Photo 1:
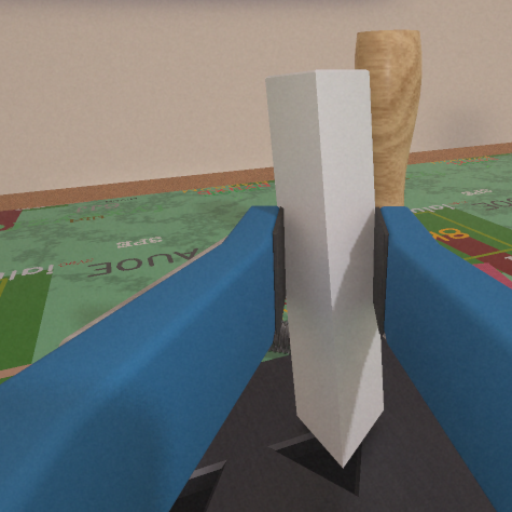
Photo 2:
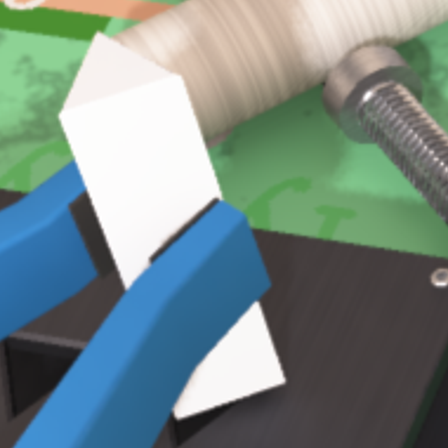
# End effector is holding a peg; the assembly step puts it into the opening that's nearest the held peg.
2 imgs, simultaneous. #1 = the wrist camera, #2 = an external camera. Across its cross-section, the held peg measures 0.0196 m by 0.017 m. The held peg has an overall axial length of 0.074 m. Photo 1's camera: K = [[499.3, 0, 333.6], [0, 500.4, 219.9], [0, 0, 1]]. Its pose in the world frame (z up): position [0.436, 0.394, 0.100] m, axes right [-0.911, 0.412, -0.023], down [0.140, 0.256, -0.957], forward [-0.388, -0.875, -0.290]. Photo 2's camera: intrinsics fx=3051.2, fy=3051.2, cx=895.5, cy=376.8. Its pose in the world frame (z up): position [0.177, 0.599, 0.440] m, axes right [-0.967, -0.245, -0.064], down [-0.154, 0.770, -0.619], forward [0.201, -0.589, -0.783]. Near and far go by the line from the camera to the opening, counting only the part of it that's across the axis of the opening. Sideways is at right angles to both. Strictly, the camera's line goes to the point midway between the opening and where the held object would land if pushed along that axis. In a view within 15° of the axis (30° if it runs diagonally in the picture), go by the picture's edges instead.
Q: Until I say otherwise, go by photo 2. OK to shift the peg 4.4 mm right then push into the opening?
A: Not yet. That move goes the wrong way. Tilt the peg's upper end 2.9° toward the camera, pivoting on its leading end. Turn it 23.2° counterclockwise, as seen from its upper end. Shift the peg 4.4 mm left. Then slide it straight in.
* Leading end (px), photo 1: [341, 430]
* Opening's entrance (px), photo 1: [329, 449]
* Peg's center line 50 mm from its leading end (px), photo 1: [325, 203]
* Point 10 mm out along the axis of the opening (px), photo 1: [328, 409]
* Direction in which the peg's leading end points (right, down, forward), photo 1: [0.06, 0.96, 0.26]
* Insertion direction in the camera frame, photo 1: [0.02, 0.96, 0.29]
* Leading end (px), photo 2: [223, 379]
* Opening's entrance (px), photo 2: [201, 392]
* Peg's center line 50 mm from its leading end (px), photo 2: [151, 179]
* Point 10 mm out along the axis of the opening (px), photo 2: [187, 357]
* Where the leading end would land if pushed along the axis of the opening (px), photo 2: [226, 385]
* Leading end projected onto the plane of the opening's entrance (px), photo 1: [341, 437]

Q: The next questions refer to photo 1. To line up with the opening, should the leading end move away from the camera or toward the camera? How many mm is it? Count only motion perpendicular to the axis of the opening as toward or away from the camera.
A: Toward, 3.7 mm

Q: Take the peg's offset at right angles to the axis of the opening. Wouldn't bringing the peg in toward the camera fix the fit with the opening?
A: Yes
